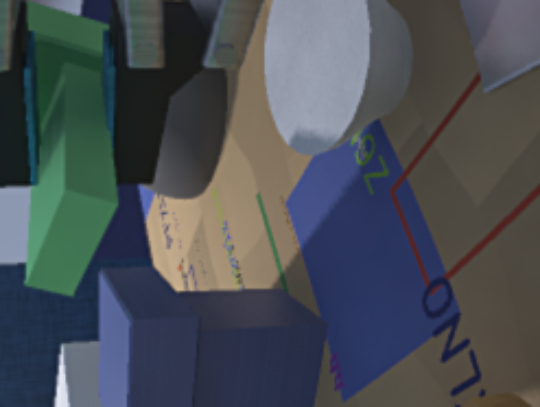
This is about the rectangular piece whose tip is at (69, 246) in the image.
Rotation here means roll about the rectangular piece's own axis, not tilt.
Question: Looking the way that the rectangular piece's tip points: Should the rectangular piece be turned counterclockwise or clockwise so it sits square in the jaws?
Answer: clockwise
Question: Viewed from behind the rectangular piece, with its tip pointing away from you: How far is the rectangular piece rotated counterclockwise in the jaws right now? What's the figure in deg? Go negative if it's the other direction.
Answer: 20
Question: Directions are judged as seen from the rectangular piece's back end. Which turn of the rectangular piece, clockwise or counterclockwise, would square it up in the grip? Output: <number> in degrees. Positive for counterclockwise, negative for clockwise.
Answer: -20
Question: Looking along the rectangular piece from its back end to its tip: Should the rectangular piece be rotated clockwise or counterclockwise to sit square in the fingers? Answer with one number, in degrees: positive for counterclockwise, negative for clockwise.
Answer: -20
